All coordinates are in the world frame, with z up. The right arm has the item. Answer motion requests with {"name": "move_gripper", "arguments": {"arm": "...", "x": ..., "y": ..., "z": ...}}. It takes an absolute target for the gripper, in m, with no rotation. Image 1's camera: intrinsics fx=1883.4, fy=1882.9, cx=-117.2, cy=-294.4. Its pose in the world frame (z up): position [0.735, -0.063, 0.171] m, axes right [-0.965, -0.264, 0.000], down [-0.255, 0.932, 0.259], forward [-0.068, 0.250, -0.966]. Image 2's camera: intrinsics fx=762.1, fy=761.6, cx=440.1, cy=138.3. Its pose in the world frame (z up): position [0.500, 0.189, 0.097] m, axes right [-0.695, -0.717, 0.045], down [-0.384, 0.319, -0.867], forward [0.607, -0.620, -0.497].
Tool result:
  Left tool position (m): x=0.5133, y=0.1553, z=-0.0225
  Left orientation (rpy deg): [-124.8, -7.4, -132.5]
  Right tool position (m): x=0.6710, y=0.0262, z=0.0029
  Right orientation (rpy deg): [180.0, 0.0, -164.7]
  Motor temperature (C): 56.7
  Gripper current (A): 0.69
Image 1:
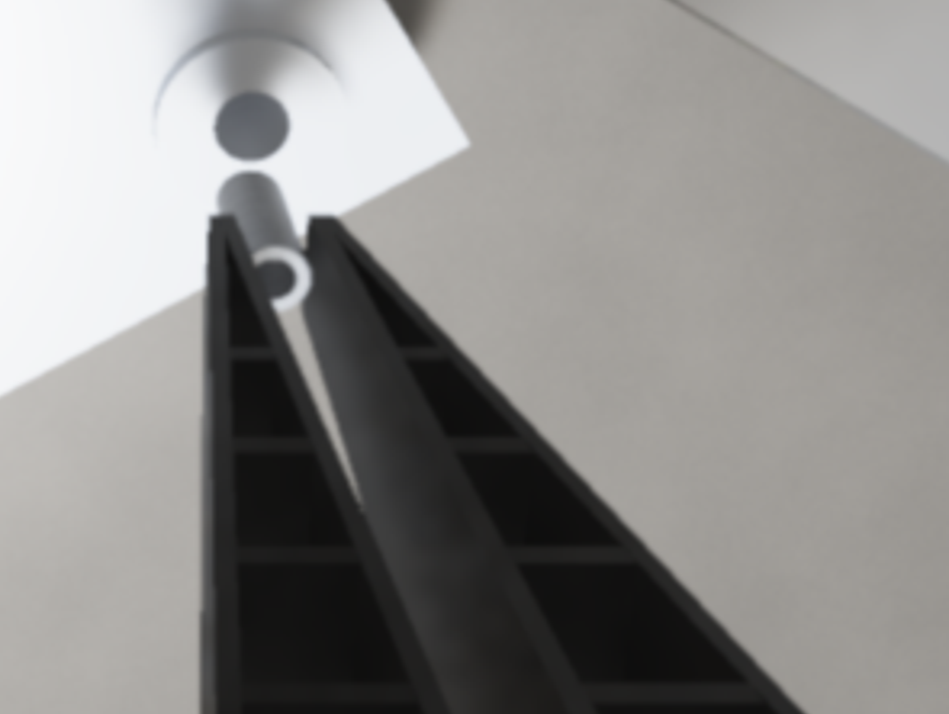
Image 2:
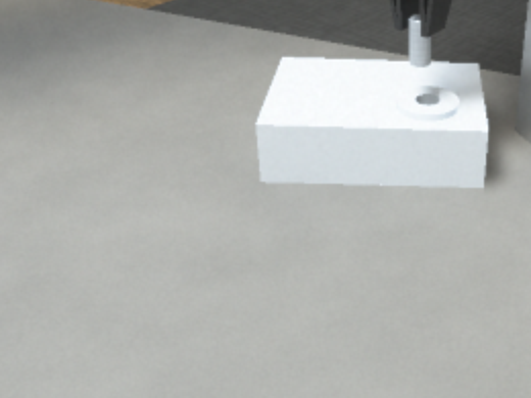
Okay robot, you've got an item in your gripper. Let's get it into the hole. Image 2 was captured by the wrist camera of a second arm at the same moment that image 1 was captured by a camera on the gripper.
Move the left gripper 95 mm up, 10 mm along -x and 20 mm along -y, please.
{"name": "move_gripper", "arguments": {"arm": "left", "x": 0.5033, "y": 0.1353, "z": 0.0725}}
